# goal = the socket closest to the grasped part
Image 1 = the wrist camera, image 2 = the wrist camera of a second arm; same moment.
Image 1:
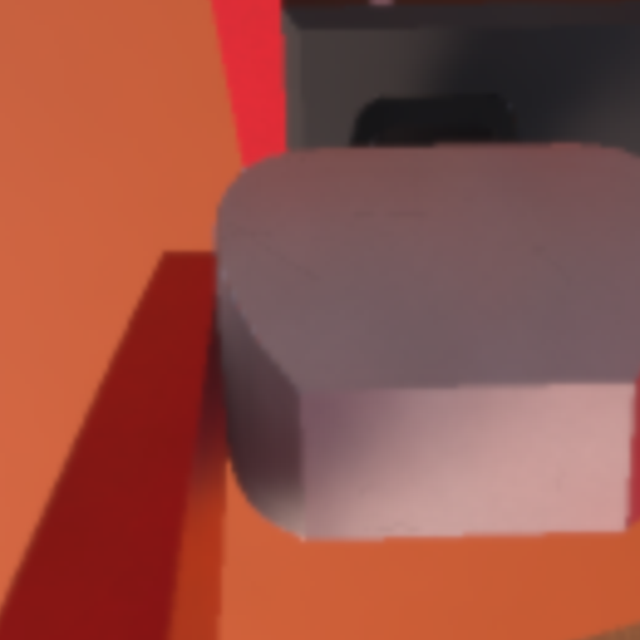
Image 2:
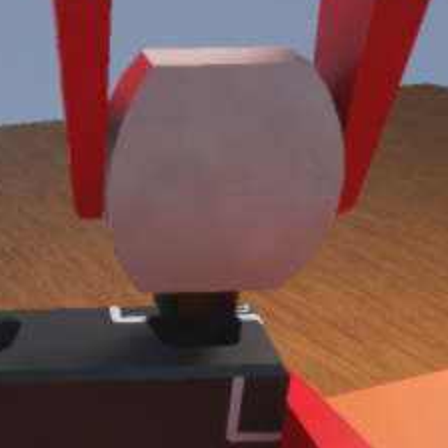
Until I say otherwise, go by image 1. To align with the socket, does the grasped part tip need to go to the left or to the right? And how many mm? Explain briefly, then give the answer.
Tip at (436, 165), socket at (435, 156)
Gap along the axis ≈ 1.8 mm
Pushed straight in, it lands at (435, 156)
Its miss has a component of 0.0 px to the left
Scale that way ≈ 11.4 px/mm
Offset = 0.0 / 11.4 = 0.0 mm
So: 0.0 mm
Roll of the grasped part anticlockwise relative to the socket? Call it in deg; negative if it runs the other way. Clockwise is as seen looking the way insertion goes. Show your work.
Across its tip, its midline runs from (368, 167) to (504, 164)
Matched to the socket, that would run from (368, 167) to (504, 164)
So it's rolled about 0°
So: 0
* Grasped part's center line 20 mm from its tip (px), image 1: (448, 284)
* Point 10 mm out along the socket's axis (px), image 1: (441, 211)
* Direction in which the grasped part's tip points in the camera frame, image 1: [-0.05, -0.51, 0.86]
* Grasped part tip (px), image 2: (197, 320)
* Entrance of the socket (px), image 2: (196, 329)
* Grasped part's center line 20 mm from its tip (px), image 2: (208, 210)
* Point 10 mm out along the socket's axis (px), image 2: (201, 277)
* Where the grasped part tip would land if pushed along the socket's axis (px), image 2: (196, 329)
